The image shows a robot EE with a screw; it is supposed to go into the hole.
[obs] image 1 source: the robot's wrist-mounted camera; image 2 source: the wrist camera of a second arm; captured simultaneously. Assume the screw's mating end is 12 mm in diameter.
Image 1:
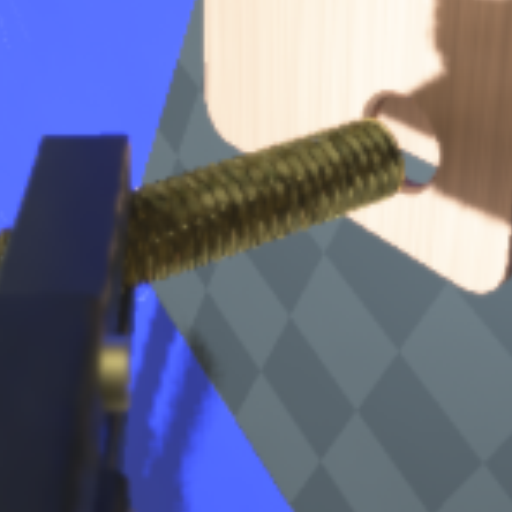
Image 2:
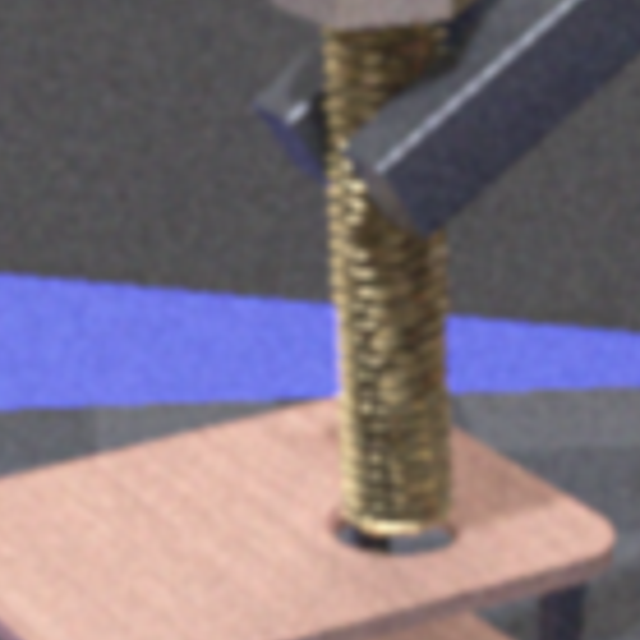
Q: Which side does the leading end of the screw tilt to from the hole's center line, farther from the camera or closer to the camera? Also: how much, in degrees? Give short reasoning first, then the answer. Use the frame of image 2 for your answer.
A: Leading end at (397, 510)
50 mm back along its center line: (384, 70)
If it were straight, that would be at (411, 64)
The difference has a component of 5.0 px closer to the camera
At about 3.06 px/mm, that's 5.0 / 3.06 = 1.6 mm
Its back end leans asin(1.6 / 50) = 2° that way, so its leading end points farther from the camera
=> farther, 2°

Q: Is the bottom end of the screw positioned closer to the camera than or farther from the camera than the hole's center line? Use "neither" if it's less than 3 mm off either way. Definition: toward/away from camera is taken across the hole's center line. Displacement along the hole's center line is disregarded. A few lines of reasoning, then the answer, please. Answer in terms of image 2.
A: Image 2: leading end at (397, 510), hole at (395, 524)
Image 1: leading end at (378, 157), hole at (397, 142)
Let g be the gap along the axis, d the offset away from image 2's camera, and s the offset to the right in image 2
s ≈ 0.3 mm
In image 2 it looks 1.6 mm out along the axis: 0.89 g + 0.45 d = 1.6
In image 1 it looks 3.2 mm out along the axis: 0.76 g - 0.61 d - 0.21 s = 3.2
Solving: g = 2.8 mm, d = -1.9 mm
=> neither

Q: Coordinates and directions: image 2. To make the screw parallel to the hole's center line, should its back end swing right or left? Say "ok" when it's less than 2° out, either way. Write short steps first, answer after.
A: Leading end at (397, 510)
50 mm back along its center line: (384, 70)
If it were straight, that would be at (411, 64)
The difference has a component of 27.5 px left
At about 10.18 px/mm, that's 27.5 / 10.18 = 2.7 mm
Its back end leans asin(2.7 / 50) = 3° that way, so its leading end points right
=> right

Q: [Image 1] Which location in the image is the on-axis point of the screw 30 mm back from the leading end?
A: (190, 219)

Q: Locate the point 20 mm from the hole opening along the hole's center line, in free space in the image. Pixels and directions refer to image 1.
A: (285, 186)

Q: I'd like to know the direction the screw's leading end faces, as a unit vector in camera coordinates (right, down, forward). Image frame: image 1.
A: [0.85, -0.22, 0.49]

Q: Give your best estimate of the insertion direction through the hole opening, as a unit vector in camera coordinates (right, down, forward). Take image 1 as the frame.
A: [0.81, -0.24, 0.53]

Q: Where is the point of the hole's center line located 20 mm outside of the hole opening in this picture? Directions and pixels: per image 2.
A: (400, 356)

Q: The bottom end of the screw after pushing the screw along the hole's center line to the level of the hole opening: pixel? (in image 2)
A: (397, 532)

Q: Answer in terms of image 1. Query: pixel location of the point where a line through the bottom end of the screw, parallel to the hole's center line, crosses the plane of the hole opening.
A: (392, 151)

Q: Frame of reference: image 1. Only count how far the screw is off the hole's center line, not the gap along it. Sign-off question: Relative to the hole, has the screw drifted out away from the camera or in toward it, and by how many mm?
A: Out away from the camera, 1.7 mm
